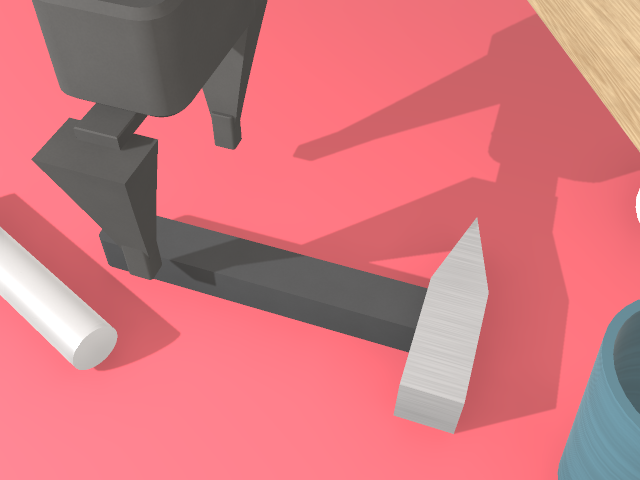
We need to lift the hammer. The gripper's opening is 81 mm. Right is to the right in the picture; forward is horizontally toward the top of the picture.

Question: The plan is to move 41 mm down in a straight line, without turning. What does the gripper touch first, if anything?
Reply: The table
